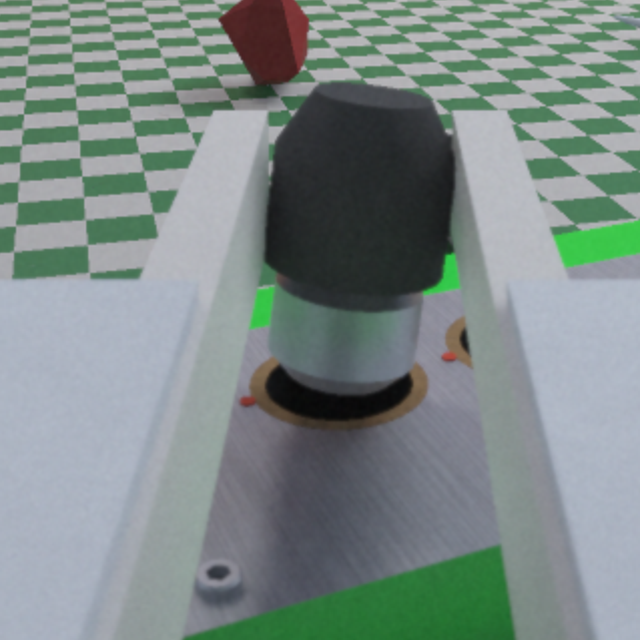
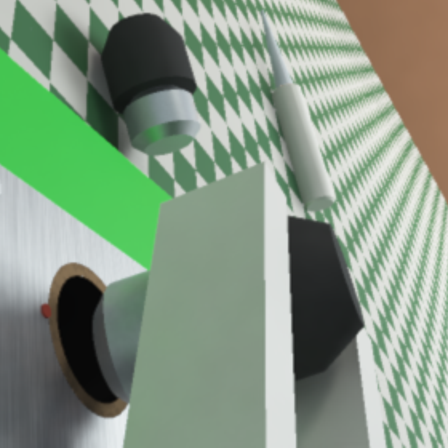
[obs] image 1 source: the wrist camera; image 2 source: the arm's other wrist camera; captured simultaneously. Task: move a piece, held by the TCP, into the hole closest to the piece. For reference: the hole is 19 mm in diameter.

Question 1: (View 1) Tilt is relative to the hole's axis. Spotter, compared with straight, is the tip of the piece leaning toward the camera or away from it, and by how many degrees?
Toward the camera, 5°

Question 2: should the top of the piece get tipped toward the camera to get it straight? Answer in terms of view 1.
yes

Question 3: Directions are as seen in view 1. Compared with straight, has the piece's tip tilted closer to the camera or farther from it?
Closer to the camera.

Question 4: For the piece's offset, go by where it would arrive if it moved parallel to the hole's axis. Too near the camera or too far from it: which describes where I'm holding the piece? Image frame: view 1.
Too near the camera.

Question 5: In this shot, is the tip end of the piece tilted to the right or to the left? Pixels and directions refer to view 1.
It's tilted to the left.

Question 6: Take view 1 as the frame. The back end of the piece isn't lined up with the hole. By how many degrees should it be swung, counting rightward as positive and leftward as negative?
-7°
